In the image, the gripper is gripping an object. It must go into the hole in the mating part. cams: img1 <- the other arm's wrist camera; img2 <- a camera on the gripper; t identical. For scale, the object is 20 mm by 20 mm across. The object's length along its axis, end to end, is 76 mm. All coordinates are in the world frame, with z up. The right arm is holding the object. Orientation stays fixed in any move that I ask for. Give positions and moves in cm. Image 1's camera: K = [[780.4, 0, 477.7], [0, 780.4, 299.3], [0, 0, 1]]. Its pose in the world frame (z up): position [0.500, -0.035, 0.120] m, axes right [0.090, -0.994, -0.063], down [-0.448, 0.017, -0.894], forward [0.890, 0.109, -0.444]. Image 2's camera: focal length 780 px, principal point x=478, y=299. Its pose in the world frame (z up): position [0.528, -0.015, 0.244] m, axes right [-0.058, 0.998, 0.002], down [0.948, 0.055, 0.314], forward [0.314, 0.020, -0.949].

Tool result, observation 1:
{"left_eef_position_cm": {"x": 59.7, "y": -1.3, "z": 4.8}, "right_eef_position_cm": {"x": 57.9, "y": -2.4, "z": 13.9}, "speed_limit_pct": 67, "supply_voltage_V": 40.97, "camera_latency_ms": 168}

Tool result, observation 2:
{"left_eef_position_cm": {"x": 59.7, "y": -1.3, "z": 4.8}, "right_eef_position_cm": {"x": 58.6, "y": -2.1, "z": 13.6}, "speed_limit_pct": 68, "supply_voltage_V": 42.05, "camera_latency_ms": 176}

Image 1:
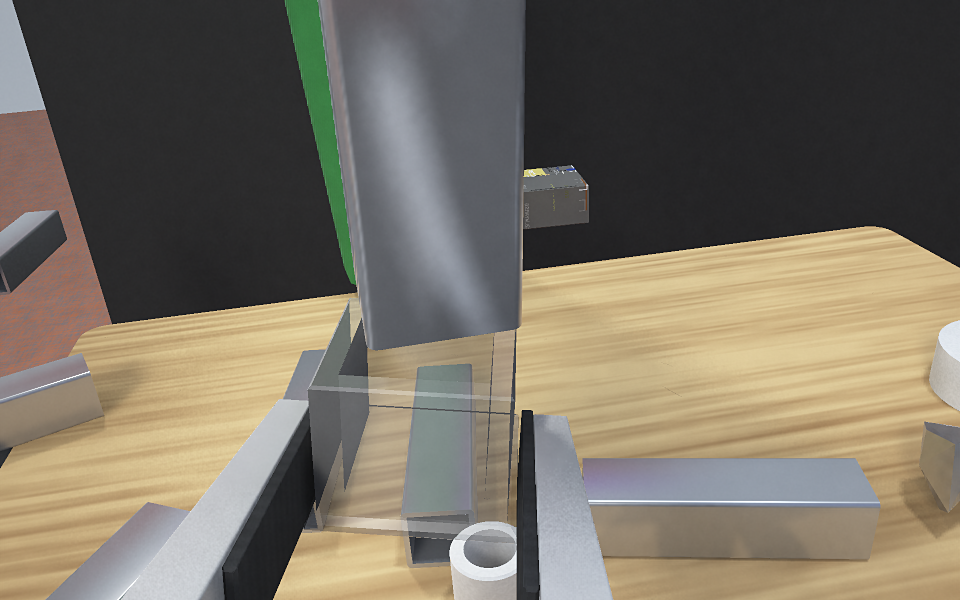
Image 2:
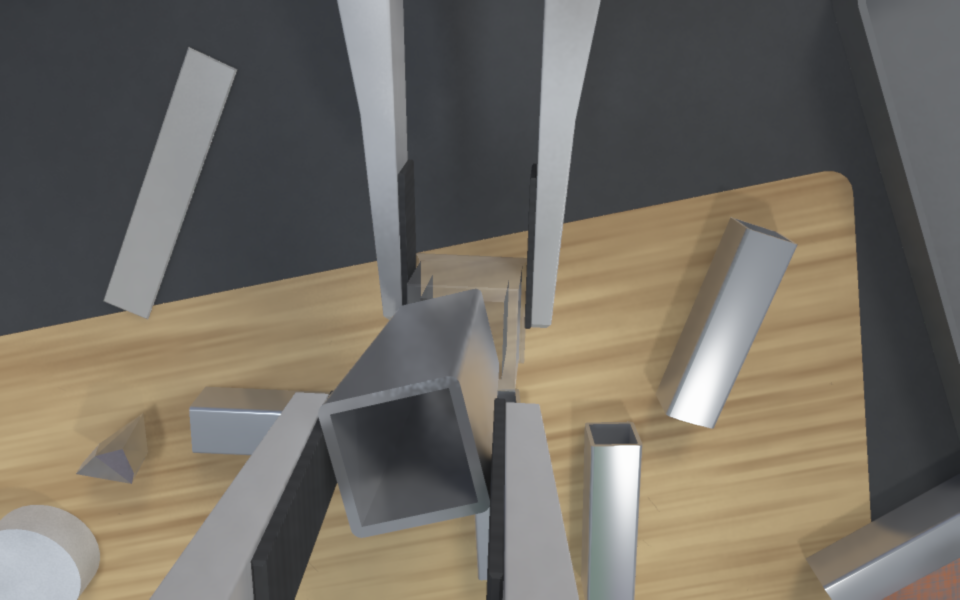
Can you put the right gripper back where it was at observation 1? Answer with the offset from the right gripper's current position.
{"x": -0.7, "y": -0.3, "z": 0.3}
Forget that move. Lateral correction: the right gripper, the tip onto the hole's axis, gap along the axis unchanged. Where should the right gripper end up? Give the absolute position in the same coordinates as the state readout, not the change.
{"x": 59.0, "y": -1.9, "z": 13.6}
